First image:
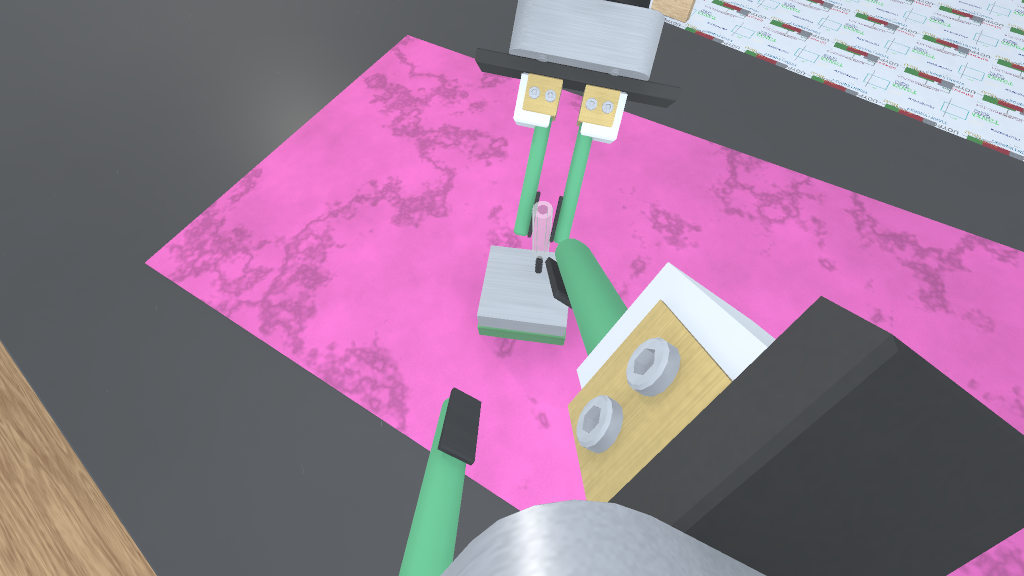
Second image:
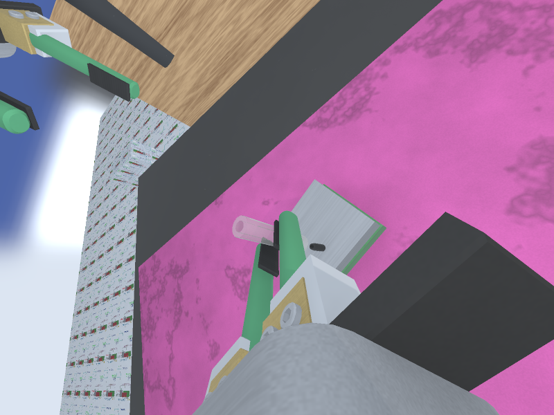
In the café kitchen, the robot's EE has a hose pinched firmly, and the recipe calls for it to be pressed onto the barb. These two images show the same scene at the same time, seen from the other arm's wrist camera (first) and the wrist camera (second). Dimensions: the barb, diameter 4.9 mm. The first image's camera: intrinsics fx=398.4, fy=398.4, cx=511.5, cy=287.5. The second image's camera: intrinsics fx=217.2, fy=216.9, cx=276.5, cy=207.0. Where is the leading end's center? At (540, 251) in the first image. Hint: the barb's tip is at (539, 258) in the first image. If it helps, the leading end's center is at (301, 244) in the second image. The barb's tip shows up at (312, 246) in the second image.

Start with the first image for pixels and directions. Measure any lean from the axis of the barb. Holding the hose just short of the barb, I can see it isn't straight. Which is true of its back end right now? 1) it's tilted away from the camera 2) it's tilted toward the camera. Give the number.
2

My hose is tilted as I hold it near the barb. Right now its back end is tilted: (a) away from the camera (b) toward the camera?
b

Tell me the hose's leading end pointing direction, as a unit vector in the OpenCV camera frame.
[0.04, 0.34, 0.94]

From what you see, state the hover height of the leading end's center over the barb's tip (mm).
11.1 mm

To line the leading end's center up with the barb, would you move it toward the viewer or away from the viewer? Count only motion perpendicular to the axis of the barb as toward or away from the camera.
away

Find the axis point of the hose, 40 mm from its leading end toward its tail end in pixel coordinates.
(542, 217)

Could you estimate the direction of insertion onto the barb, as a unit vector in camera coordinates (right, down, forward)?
[0.02, 0.46, 0.89]

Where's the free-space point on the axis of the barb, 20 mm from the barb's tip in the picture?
(541, 240)

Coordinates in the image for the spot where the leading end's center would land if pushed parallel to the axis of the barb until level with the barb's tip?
(539, 260)

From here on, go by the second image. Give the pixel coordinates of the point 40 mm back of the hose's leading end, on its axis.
(252, 229)

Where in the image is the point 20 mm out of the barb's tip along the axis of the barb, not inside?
(295, 244)

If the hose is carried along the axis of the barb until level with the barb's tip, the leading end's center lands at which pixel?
(310, 245)
